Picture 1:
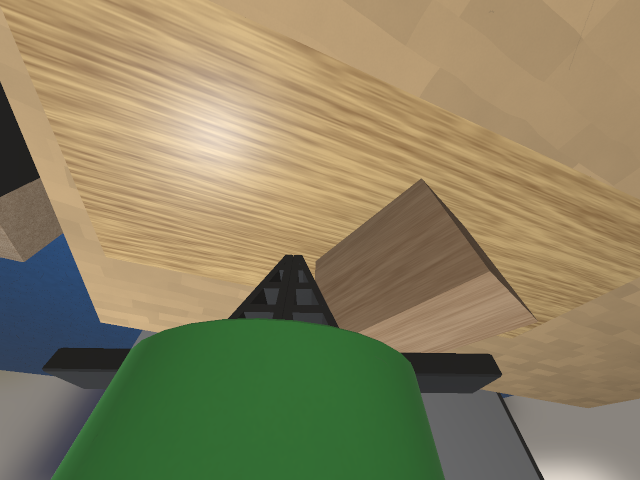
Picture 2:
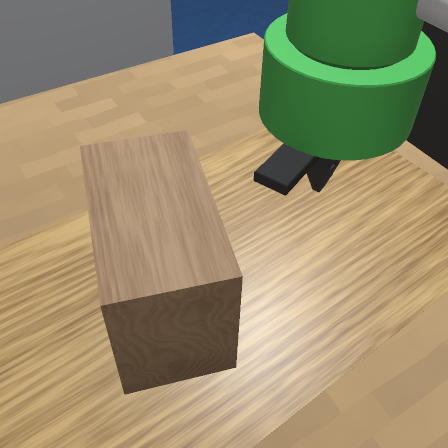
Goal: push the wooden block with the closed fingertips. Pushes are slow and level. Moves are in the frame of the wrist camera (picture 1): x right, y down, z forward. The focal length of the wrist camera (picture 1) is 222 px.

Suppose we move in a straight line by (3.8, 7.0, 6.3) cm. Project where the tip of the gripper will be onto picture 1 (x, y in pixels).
(354, 346)

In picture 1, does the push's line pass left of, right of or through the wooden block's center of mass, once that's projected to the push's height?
Left of it

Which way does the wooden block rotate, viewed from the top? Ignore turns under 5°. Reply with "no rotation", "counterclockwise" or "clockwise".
counterclockwise
